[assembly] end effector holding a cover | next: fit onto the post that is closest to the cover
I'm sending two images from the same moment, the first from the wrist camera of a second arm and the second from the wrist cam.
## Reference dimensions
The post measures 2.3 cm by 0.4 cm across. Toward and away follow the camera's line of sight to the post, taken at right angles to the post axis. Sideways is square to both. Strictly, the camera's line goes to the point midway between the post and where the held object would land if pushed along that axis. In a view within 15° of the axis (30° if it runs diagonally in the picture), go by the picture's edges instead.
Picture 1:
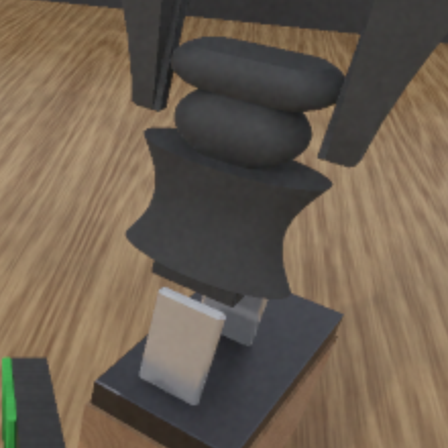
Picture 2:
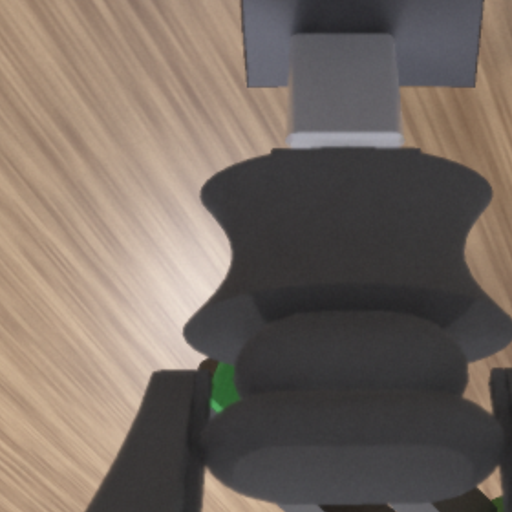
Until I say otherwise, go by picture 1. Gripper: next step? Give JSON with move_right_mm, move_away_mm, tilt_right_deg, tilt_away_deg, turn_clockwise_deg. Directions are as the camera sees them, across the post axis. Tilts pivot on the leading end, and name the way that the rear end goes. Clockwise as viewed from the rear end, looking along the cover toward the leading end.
{"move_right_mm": 0.0, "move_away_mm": 0.0, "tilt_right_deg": 0, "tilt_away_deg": 0, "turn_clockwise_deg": 0}

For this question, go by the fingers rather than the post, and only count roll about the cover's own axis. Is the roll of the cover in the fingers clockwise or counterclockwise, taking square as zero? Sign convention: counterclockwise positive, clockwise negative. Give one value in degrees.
0
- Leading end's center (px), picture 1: (196, 284)
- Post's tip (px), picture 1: (192, 301)
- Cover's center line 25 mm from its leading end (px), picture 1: (216, 212)
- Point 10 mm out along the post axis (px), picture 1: (199, 274)
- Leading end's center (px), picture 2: (345, 164)
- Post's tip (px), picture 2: (345, 143)
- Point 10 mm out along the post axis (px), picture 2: (346, 176)
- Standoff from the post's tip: 6.5 mm
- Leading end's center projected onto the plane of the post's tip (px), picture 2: (345, 143)
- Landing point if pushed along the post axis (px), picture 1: (192, 301)

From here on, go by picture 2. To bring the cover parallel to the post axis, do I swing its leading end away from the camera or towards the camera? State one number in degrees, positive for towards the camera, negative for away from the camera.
0
